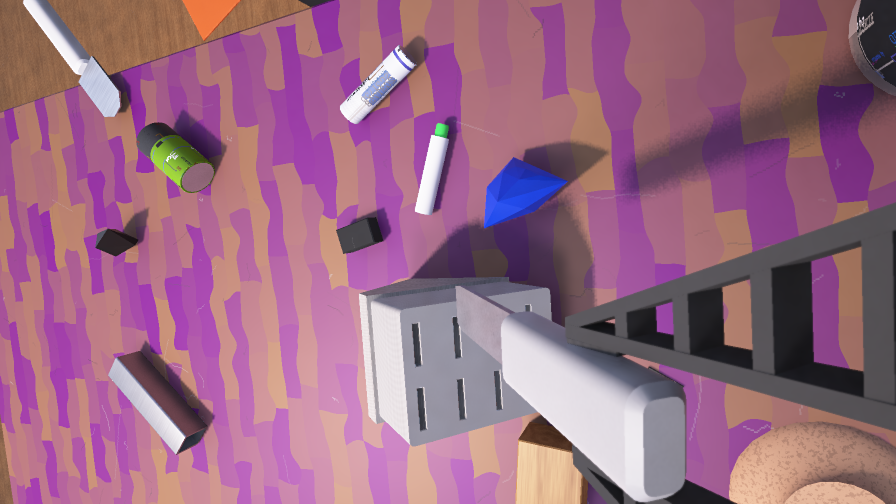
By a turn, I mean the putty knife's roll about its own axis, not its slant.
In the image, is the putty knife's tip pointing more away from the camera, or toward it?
Away
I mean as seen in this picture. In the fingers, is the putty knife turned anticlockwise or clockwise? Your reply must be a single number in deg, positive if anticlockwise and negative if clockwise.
0
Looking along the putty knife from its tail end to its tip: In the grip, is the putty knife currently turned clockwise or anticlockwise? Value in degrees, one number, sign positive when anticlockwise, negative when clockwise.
0
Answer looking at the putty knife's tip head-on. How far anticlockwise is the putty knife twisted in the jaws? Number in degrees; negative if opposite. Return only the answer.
0
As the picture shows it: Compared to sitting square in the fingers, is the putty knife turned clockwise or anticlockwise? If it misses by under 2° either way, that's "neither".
neither
